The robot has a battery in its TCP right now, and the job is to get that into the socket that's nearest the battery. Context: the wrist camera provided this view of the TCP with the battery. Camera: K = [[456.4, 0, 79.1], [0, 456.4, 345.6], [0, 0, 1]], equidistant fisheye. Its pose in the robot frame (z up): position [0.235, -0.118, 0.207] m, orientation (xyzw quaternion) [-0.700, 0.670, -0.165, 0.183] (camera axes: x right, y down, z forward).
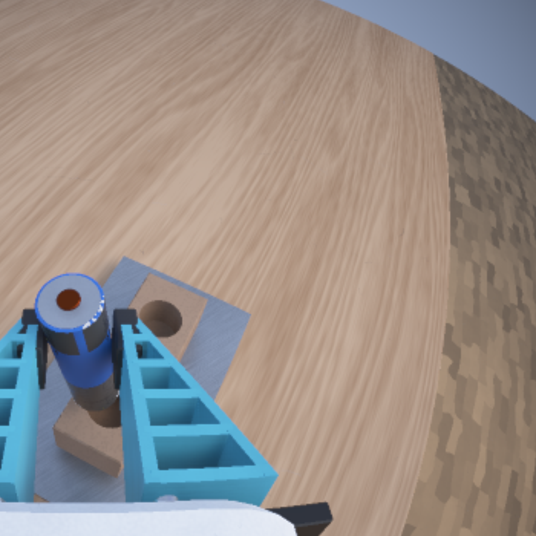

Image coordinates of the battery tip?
[95, 388]
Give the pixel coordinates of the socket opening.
[111, 404]
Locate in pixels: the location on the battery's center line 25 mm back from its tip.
[88, 364]
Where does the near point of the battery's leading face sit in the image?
[93, 411]
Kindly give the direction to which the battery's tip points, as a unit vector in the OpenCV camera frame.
[0.14, 0.45, 0.88]
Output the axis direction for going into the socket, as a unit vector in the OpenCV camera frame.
[0.01, 0.48, 0.88]
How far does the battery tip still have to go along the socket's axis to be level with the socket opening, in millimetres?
8 mm
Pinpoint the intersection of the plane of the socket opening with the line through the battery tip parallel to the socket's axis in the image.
[95, 396]
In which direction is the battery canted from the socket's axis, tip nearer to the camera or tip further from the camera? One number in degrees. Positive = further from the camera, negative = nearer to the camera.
2
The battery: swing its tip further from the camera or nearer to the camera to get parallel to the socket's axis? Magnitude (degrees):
2° nearer
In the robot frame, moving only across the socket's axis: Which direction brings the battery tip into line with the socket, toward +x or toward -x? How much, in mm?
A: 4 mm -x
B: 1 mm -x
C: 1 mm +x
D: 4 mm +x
A
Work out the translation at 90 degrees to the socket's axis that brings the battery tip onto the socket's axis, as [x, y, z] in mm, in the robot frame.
[-4.0, -7.3, 0.0]
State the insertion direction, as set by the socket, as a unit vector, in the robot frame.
[0.00, 0.00, -1.00]
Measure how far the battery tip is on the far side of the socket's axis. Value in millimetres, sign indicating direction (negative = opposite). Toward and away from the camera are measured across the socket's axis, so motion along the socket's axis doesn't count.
4
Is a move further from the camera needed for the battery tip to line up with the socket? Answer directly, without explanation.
no
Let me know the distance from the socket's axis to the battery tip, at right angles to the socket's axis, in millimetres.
8
